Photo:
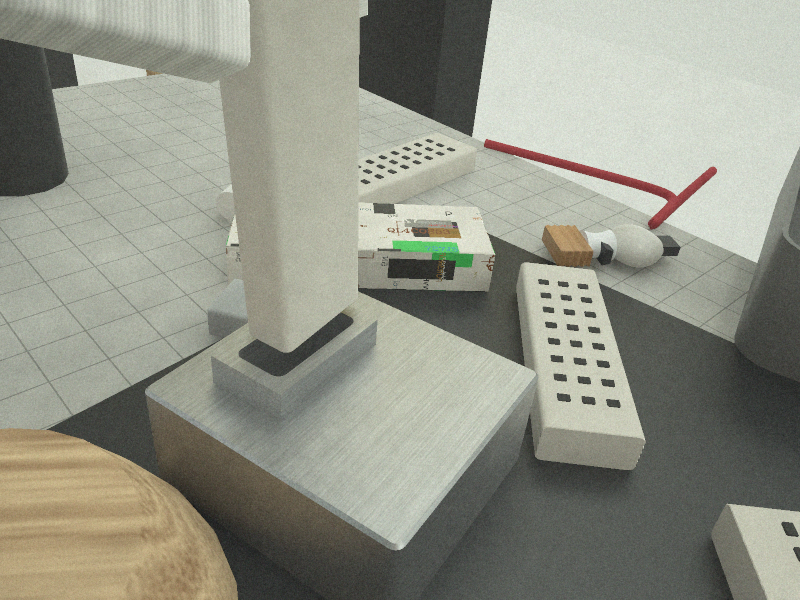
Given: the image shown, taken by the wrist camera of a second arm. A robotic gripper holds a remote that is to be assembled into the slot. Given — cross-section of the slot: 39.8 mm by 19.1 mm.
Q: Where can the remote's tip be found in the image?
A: [305, 314]
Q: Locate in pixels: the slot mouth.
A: [298, 336]
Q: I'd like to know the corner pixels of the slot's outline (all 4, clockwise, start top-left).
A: [233, 354], [314, 299], [357, 320], [279, 379]
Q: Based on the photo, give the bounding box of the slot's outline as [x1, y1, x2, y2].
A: [233, 299, 357, 379]
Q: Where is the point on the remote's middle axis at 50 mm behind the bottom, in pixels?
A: [298, 181]
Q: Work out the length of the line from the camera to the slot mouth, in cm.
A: 22.9 cm
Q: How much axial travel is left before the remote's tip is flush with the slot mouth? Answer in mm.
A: 3.5 mm
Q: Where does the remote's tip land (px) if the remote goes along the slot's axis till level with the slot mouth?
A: [305, 322]
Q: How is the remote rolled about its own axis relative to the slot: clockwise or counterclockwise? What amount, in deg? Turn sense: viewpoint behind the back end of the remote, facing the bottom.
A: 0 degrees
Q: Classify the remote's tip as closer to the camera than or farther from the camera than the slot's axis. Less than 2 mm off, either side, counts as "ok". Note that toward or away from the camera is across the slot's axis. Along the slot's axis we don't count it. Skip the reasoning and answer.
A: farther
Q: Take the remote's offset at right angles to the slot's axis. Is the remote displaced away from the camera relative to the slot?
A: Yes
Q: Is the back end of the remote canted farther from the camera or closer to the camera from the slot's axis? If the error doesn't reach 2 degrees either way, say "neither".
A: closer
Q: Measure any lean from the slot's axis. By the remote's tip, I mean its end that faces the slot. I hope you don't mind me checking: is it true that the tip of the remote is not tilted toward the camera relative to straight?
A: Yes
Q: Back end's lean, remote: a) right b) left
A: b
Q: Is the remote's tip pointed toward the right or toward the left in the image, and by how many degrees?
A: Toward the right, 3°
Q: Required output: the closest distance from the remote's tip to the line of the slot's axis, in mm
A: 8.0 mm
